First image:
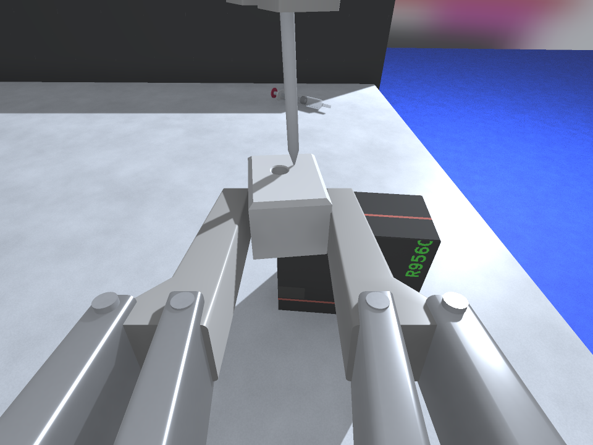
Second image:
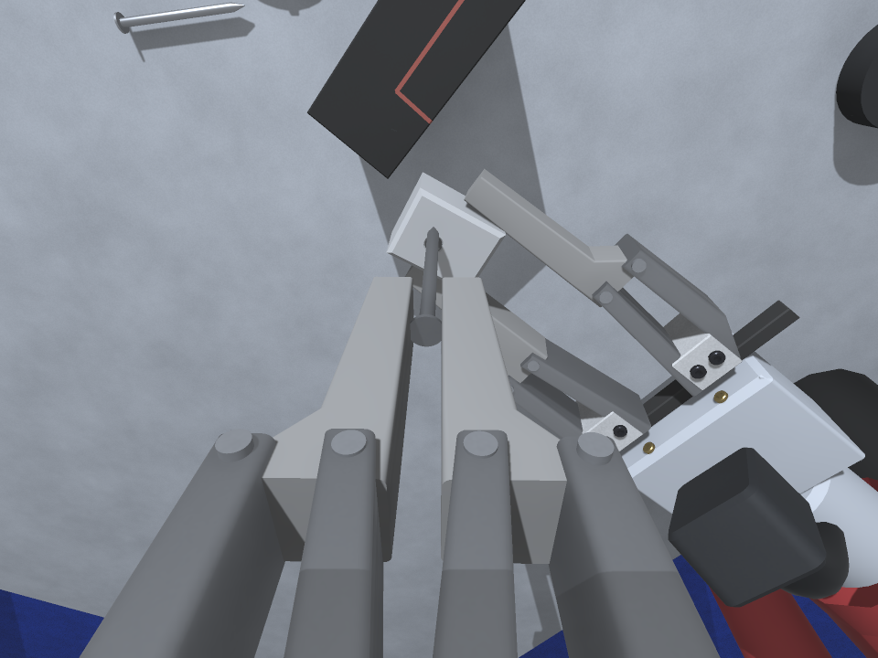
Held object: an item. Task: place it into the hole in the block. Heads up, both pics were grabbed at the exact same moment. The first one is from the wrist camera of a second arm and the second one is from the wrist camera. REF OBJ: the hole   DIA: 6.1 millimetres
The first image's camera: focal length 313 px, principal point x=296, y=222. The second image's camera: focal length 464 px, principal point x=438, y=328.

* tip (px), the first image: x=294, y=164
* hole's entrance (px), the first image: x=279, y=169
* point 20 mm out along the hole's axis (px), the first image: x=278, y=112
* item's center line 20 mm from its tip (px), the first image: x=291, y=109
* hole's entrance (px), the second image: x=433, y=244
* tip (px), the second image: x=433, y=227
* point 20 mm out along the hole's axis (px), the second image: x=432, y=269
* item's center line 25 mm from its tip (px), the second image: x=431, y=261
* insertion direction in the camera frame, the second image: [0.01, -0.53, 0.85]
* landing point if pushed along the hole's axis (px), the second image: x=433, y=227
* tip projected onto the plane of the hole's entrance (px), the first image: x=294, y=165
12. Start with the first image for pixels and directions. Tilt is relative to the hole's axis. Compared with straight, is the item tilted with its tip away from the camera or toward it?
It's tilted with its tip away from the camera.
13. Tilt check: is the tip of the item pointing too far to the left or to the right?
right
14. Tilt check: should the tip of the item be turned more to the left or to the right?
left
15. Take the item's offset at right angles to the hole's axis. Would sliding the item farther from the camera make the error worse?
Yes
